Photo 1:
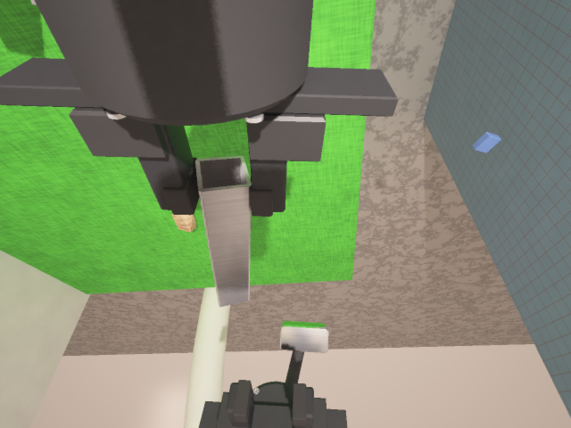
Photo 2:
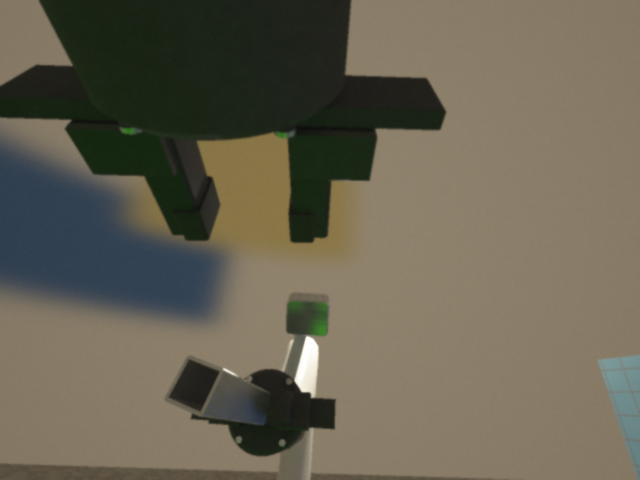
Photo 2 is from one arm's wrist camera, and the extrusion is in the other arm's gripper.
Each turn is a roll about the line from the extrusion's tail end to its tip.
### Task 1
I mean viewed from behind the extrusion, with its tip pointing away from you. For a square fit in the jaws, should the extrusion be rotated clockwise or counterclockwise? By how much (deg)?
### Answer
clockwise, 16°
